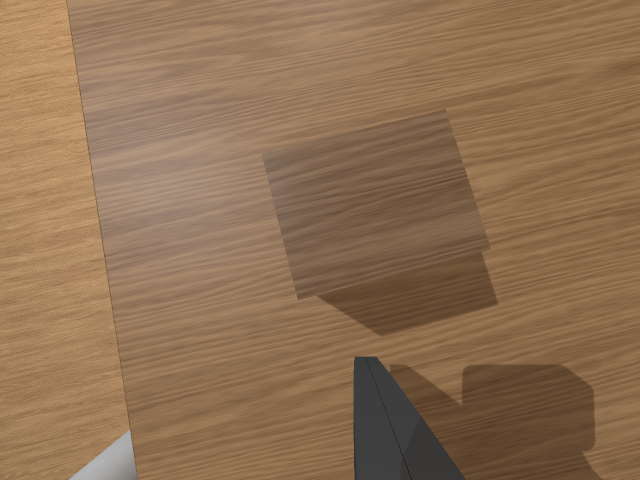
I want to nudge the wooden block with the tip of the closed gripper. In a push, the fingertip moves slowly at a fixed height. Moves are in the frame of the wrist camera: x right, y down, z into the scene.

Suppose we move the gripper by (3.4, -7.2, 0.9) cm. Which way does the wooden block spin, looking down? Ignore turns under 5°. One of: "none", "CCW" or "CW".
CCW
